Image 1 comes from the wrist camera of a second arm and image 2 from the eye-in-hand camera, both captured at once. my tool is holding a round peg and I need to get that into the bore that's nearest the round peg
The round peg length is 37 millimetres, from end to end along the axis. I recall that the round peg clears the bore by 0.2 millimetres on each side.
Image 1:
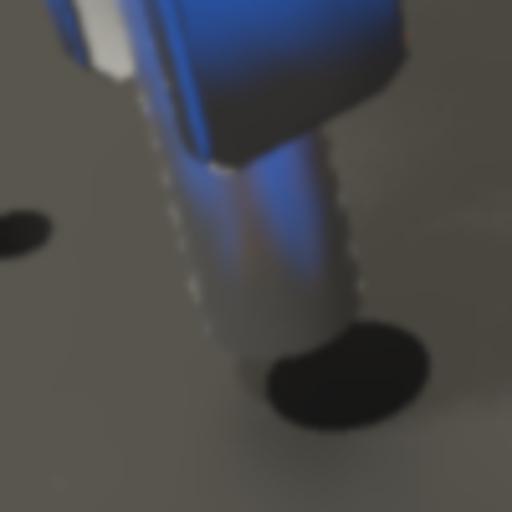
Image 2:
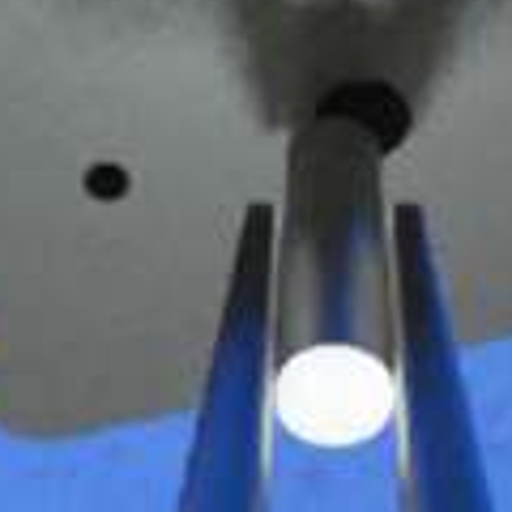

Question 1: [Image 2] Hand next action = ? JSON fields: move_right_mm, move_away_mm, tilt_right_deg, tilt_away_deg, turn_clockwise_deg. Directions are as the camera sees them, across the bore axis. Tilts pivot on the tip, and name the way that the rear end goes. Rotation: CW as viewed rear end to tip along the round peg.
{"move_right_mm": 3.6, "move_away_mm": -1.7, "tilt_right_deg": 0, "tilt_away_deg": 0, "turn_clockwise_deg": 0}
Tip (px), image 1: (282, 303)
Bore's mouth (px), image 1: (348, 375)
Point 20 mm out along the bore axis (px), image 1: (291, 138)
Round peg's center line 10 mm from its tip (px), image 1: (253, 185)
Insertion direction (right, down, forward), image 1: [0.12, 0.69, 0.71]
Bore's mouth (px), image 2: (363, 119)
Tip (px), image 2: (333, 159)
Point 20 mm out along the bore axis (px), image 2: (367, 228)
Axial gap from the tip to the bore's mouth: 5.3 mm
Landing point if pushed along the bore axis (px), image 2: (333, 132)
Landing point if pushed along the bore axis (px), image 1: (298, 363)
